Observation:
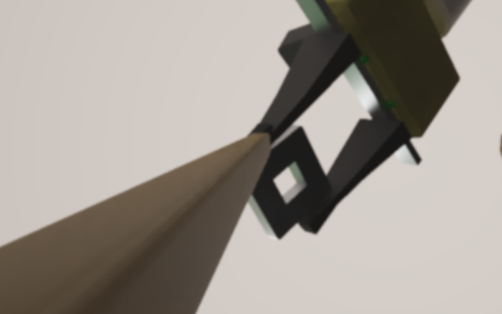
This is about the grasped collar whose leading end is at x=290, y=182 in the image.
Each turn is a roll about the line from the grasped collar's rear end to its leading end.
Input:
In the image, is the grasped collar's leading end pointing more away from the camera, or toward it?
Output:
Toward

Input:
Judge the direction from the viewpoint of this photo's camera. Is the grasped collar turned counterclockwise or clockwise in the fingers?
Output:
Clockwise

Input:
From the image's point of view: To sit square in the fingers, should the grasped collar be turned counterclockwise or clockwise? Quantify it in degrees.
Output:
Counterclockwise, 12°
